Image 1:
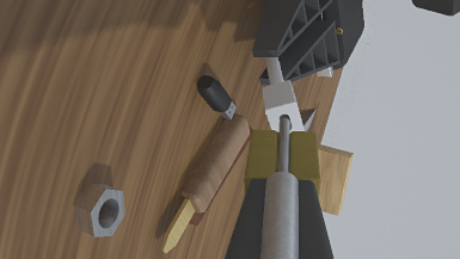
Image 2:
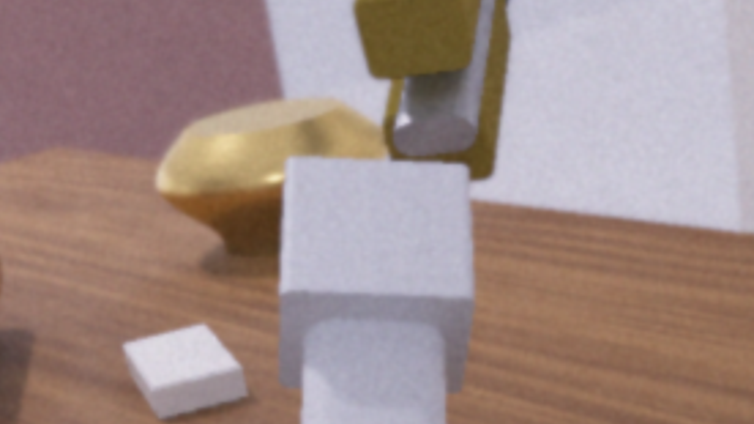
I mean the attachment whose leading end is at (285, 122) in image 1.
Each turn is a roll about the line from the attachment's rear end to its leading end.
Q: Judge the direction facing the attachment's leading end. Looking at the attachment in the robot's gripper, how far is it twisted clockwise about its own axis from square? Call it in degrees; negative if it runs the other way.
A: -3
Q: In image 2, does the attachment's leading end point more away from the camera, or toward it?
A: Away
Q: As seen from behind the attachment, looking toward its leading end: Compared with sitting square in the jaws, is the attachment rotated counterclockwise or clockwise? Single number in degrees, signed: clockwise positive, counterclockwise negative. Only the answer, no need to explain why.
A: 3
